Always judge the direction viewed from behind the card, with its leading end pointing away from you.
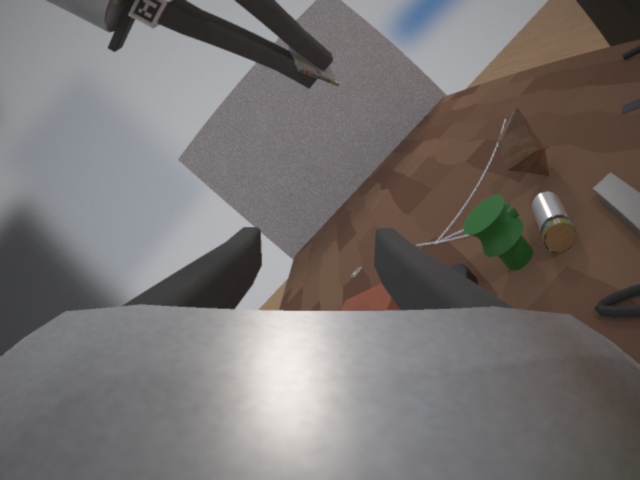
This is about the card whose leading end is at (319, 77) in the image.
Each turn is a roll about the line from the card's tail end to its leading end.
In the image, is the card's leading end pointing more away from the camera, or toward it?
toward

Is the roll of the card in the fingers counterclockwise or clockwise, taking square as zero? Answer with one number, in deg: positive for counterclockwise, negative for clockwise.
-9
